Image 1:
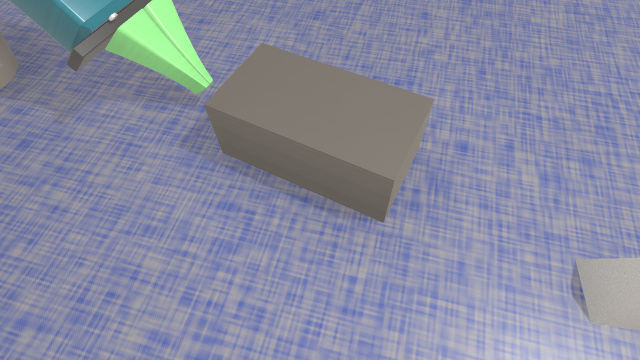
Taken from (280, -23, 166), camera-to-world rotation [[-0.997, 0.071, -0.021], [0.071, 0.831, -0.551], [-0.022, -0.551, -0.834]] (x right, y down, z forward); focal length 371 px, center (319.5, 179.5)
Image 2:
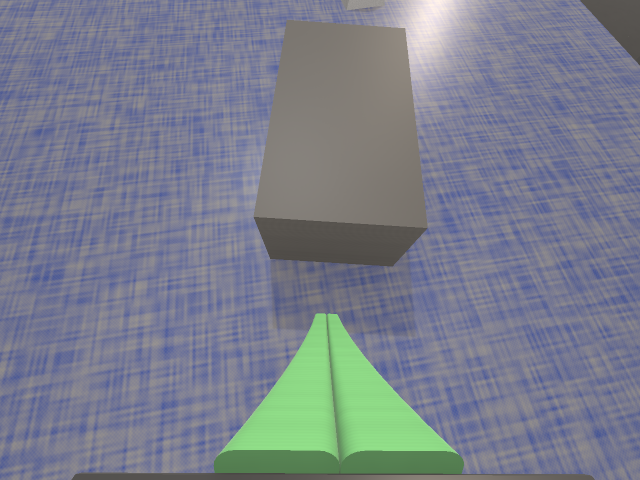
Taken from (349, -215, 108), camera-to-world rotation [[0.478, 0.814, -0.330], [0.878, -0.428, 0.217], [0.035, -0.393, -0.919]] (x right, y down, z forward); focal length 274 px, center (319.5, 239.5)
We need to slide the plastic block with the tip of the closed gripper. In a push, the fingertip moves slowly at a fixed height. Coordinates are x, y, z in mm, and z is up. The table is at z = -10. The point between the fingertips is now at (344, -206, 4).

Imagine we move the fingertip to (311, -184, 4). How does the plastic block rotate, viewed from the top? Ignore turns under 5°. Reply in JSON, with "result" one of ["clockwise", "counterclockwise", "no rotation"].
{"result": "no rotation"}

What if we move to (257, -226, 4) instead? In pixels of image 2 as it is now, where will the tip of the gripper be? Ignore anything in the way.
(192, 174)
